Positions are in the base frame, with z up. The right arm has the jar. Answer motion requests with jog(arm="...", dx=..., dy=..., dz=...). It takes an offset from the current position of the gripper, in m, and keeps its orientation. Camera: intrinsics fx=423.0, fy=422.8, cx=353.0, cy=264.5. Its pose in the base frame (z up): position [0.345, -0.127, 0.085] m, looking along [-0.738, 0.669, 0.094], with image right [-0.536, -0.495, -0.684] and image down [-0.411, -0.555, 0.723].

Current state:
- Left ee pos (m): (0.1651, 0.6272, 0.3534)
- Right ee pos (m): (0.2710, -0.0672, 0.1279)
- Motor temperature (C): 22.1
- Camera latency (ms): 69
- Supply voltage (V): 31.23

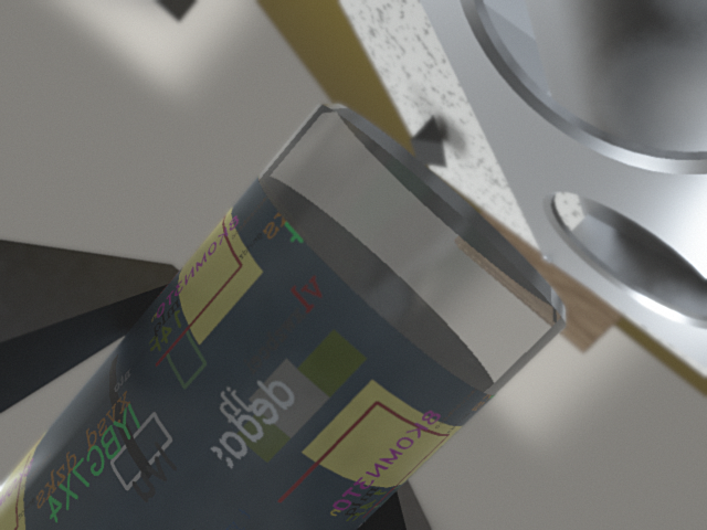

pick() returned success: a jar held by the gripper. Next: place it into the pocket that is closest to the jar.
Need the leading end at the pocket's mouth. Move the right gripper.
jog(arm="right", dx=0.0019, dy=0.0002, dz=-0.0391)
